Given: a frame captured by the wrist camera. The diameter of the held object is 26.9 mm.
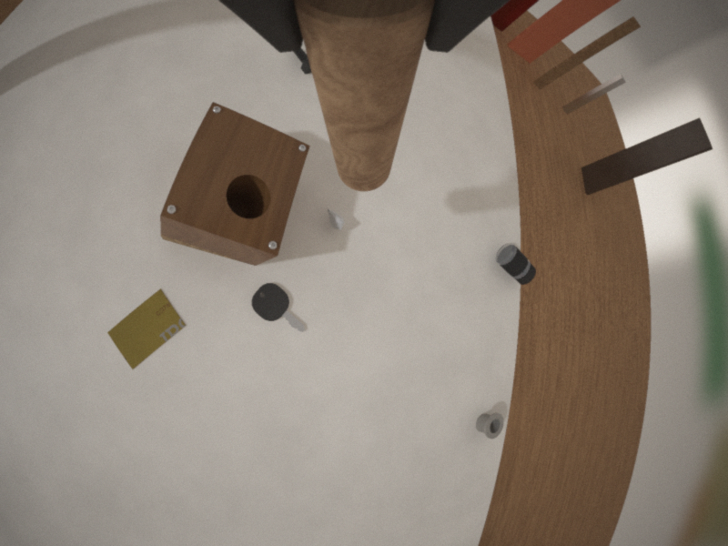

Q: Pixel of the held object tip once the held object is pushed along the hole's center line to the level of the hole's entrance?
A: (302, 206)

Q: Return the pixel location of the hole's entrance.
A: (248, 196)

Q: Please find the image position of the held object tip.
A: (364, 166)

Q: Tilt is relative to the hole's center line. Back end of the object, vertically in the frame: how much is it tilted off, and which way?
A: 7°, down

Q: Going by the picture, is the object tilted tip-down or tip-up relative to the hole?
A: tip-up

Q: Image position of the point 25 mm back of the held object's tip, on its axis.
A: (364, 148)

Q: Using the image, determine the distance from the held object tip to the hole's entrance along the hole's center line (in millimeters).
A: 73.6 mm

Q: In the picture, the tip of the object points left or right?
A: right

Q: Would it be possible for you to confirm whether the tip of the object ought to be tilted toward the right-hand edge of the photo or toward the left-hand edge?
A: It ought to be tilted toward the left-hand edge.

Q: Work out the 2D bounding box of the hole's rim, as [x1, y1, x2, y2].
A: [226, 174, 270, 218]

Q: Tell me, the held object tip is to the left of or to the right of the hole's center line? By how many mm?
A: Right, 38.4 mm

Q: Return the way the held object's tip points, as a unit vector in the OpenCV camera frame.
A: [0.00, 0.00, 1.00]

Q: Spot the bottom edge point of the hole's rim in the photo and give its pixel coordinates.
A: (246, 218)
